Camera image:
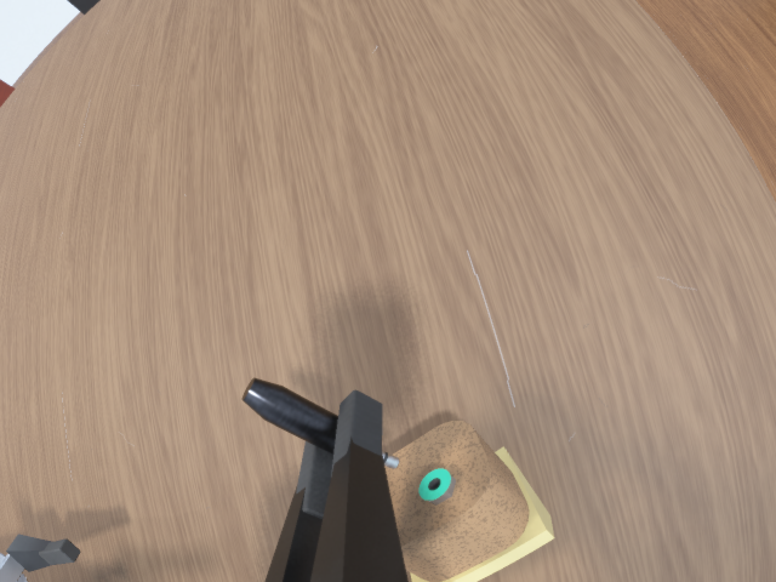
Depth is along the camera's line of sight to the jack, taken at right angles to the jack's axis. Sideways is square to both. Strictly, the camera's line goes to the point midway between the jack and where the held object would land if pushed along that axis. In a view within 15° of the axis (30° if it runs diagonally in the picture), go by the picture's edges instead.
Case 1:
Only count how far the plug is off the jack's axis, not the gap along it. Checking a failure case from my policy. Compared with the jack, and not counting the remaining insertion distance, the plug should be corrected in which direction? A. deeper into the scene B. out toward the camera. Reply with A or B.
B
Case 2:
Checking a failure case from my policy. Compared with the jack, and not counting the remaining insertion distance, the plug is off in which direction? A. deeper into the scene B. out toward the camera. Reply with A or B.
A
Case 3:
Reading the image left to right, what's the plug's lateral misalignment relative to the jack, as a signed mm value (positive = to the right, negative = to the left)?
-2.7 mm
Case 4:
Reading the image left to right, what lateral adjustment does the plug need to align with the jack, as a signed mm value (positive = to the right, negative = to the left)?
+2.7 mm
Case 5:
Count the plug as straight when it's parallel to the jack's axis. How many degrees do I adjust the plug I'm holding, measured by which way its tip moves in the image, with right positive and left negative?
-15°
